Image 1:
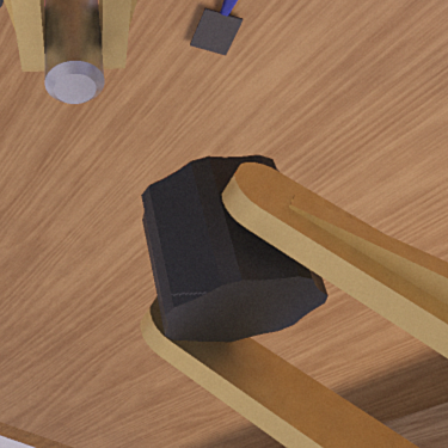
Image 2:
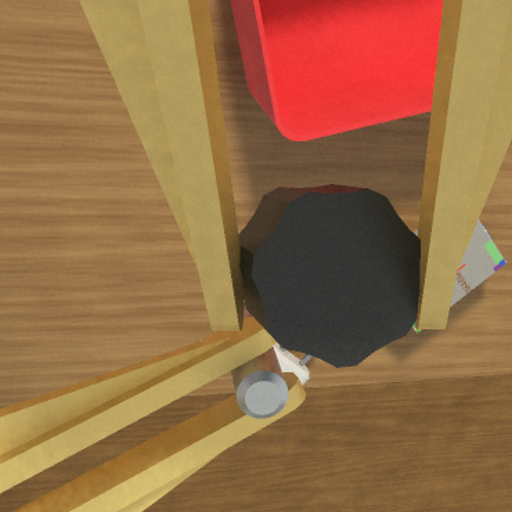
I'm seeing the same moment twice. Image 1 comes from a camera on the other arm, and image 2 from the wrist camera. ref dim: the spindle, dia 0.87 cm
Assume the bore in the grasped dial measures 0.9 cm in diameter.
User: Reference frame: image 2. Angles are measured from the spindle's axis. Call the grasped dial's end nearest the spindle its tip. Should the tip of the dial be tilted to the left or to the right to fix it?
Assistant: The tip should be tilted to the right.
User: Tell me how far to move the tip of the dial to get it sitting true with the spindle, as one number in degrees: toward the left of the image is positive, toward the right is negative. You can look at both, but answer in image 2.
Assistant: -6°
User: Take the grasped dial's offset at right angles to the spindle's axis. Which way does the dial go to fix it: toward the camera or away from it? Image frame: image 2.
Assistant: Away from the camera, 21.3 mm.
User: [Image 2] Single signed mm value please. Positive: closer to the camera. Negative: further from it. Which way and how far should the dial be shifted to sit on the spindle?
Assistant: -21.3
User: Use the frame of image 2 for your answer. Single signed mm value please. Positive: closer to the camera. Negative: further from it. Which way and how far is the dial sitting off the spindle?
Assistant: 21.3
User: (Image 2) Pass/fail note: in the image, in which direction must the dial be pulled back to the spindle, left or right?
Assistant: Left
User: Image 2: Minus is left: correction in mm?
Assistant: -14.6 mm
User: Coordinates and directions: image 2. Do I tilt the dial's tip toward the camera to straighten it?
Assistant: Yes.
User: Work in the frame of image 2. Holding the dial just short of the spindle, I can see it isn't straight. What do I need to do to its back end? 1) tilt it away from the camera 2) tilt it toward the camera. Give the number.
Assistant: 1
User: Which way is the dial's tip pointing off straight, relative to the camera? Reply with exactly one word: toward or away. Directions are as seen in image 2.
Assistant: away
